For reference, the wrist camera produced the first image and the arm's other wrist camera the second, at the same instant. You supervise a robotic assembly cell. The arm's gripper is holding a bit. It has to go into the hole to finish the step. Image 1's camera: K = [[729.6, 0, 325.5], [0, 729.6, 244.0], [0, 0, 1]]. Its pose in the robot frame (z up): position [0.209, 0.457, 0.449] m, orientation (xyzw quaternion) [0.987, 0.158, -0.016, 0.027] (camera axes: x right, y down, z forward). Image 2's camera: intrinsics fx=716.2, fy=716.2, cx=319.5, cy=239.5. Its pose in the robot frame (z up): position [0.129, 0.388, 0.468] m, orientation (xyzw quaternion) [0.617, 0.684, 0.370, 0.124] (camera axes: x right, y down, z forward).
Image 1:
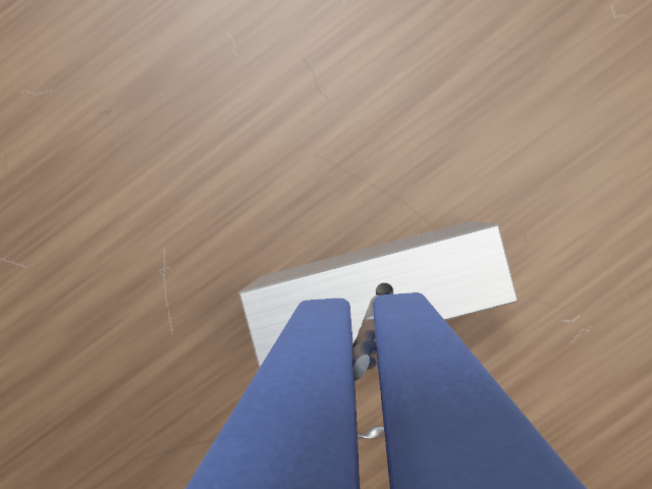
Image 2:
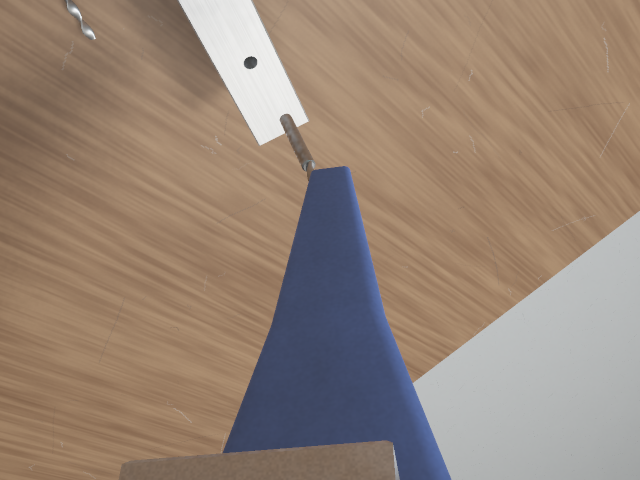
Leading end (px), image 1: [379, 303]
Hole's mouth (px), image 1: [384, 291]
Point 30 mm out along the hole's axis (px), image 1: [391, 311]
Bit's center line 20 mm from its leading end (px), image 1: [373, 322]
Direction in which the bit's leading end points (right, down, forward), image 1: [0.11, -0.06, 0.99]
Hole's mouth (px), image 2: [250, 62]
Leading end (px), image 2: [285, 118]
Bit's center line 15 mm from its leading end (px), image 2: [301, 150]
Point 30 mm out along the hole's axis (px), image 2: [277, 121]
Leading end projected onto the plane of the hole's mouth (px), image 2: [255, 54]
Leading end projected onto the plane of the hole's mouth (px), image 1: [374, 283]

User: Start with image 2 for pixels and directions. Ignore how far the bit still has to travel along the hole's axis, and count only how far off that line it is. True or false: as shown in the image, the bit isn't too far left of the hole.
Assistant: True

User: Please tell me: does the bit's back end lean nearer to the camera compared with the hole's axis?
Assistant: Yes

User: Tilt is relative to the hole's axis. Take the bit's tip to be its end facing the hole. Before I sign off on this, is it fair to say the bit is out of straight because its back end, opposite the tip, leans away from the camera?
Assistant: No

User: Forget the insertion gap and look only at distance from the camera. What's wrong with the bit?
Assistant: Too close to the camera.

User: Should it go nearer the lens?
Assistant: No
